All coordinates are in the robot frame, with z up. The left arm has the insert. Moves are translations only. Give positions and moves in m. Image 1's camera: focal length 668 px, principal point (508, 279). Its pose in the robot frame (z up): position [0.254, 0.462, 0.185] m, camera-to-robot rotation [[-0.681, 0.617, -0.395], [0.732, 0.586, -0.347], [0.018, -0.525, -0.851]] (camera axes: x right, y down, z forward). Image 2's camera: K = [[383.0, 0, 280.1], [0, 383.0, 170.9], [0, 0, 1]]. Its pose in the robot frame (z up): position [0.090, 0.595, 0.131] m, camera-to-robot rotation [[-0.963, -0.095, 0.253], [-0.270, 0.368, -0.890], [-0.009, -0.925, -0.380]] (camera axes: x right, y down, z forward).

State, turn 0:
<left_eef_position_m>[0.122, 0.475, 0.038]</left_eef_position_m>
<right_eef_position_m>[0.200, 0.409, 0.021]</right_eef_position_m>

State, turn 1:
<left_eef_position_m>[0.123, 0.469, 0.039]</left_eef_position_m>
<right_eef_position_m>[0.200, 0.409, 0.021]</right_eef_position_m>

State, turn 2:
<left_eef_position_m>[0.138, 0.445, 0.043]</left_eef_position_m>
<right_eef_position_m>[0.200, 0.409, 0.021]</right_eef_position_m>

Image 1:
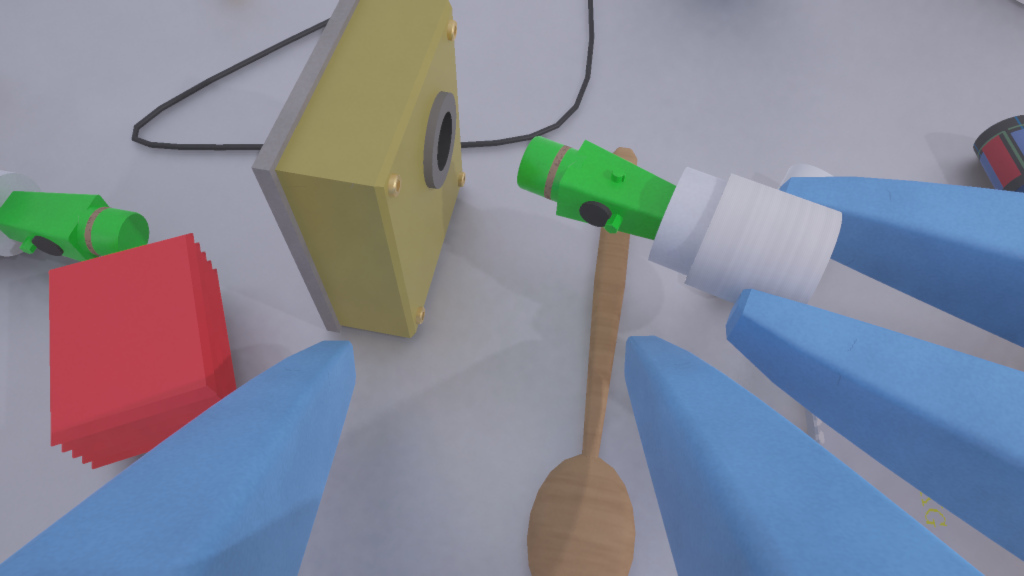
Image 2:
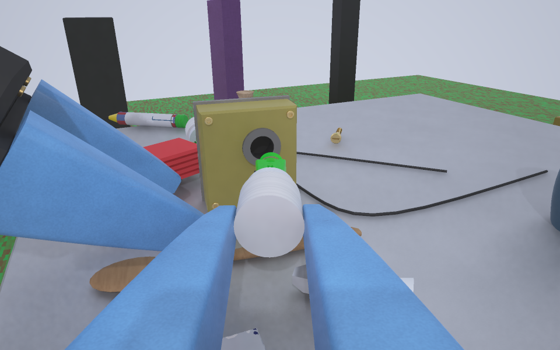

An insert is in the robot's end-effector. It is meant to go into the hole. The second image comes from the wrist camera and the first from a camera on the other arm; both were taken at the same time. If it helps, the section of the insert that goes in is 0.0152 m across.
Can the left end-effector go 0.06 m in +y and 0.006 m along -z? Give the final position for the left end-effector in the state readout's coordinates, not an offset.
[0.138, 0.505, 0.037]
